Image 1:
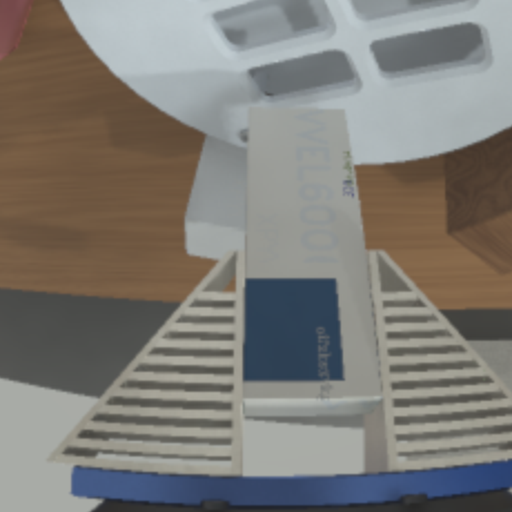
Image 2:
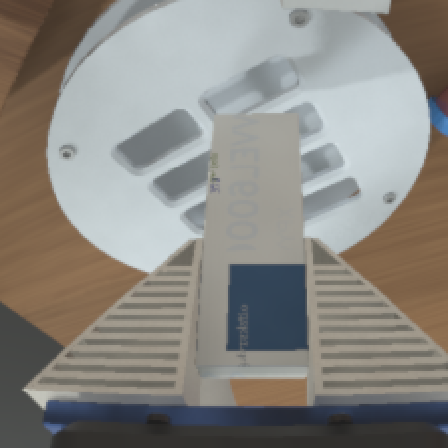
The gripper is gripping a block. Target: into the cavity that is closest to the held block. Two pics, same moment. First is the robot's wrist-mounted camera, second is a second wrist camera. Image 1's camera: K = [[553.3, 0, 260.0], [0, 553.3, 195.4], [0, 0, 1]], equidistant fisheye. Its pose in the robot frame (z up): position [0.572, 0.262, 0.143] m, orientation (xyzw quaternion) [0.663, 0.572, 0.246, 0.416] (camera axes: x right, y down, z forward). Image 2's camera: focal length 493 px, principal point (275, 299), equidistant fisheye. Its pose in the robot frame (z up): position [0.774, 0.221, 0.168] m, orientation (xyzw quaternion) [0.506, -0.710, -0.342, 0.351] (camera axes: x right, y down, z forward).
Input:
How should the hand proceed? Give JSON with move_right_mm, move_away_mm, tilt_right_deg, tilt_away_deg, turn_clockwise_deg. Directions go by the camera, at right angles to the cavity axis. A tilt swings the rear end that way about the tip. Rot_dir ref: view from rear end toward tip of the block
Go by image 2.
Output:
{"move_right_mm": 0.7, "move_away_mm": -0.9, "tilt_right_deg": 9, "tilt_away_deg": -6, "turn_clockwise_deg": -26}
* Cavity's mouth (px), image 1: (299, 81)
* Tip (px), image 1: (296, 120)
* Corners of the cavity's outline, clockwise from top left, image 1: (241, 74), (341, 51), (358, 89), (263, 108)
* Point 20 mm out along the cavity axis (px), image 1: (291, 135)
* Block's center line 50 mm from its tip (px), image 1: (305, 284)
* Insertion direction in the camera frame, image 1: [0.15, -0.83, 0.53]
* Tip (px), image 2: (256, 123)
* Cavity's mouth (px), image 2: (252, 93)
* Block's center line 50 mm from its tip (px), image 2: (254, 267)
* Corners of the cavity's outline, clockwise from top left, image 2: (200, 98), (284, 55), (303, 88), (223, 128)
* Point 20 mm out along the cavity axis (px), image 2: (260, 129)
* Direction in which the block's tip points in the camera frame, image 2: [-0.01, -0.91, 0.41]
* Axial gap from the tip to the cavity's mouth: 16 mm
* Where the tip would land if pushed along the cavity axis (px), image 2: (250, 95)
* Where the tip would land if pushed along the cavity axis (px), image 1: (302, 79)
